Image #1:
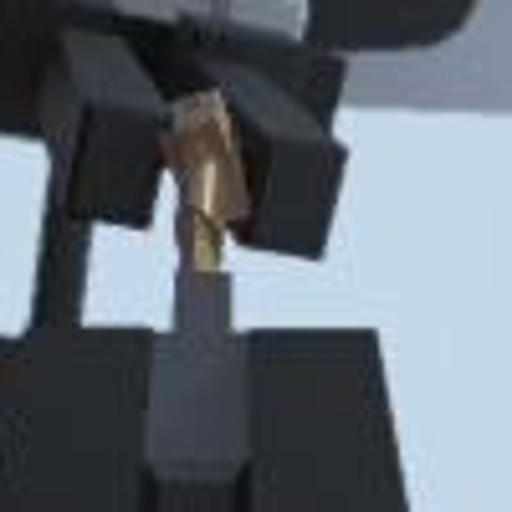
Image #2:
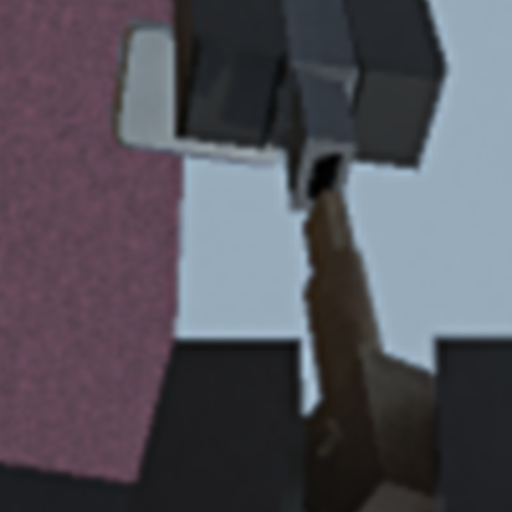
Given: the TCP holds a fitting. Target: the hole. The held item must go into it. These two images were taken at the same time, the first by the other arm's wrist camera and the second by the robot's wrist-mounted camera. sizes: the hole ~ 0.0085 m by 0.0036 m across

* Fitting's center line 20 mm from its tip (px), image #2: (340, 314)
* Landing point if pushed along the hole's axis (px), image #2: (314, 171)
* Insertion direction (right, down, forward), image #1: [0.00, 0.44, -0.90]
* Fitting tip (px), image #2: (320, 211)
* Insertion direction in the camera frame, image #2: [-0.10, -0.61, 0.78]
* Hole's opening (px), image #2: (323, 178)
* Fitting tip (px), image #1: (194, 288)
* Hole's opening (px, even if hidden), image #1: (203, 316)
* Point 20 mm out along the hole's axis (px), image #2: (337, 277)
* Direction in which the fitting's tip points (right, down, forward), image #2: [-0.13, -0.60, 0.79]
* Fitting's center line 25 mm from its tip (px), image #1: (201, 205)
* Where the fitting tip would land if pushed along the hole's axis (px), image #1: (192, 324)

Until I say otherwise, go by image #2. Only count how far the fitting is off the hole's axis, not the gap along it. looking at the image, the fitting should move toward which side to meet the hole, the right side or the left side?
the right side

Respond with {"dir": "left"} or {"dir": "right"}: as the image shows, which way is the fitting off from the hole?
{"dir": "left"}
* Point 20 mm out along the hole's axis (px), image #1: (206, 239)
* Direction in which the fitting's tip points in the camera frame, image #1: [-0.02, 0.42, -0.91]

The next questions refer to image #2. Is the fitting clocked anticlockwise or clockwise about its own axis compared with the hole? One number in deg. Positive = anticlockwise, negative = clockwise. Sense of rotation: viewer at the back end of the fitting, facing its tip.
-18

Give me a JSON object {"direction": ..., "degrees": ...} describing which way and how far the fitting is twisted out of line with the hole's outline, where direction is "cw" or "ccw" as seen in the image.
{"direction": "cw", "degrees": 18}

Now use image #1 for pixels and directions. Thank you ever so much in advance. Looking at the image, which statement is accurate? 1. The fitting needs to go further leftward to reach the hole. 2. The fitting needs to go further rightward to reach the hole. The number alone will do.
2

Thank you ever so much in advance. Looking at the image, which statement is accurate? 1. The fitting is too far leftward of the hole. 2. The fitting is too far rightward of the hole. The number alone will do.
1
